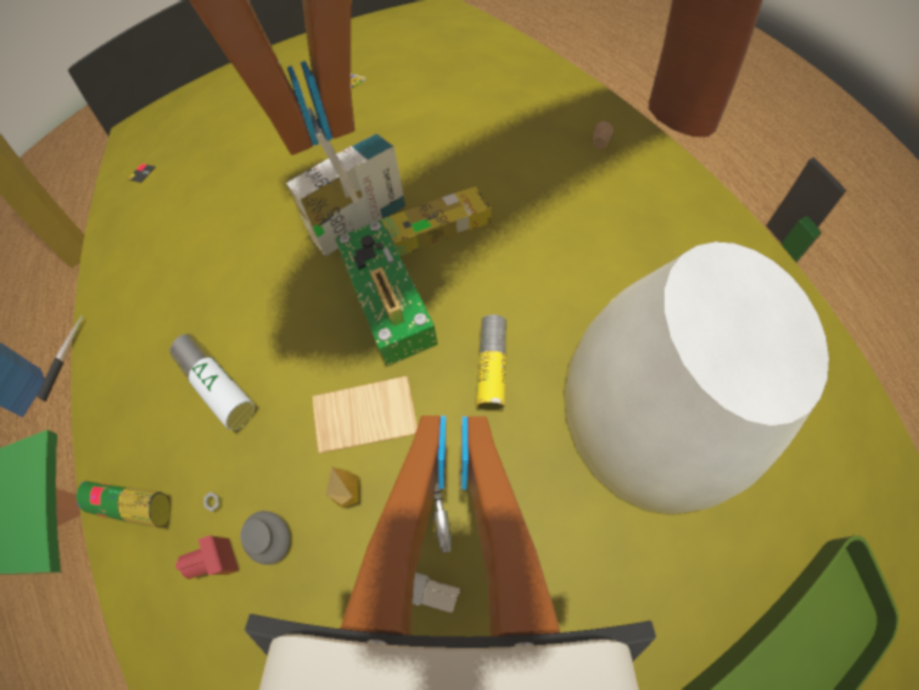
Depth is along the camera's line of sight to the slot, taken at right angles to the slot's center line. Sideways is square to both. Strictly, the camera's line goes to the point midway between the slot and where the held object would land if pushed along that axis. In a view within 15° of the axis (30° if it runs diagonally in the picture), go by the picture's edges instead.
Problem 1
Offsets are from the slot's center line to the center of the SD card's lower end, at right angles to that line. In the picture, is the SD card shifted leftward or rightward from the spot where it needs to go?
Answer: It's shifted leftward.
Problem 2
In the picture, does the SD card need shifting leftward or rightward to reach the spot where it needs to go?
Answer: It needs shifting rightward.
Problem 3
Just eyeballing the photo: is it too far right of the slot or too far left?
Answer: It's too far left.
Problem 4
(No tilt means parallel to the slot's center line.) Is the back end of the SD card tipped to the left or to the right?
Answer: left
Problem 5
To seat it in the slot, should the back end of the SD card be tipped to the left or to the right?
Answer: right
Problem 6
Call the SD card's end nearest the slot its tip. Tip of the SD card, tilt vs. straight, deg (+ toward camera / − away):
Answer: 4°
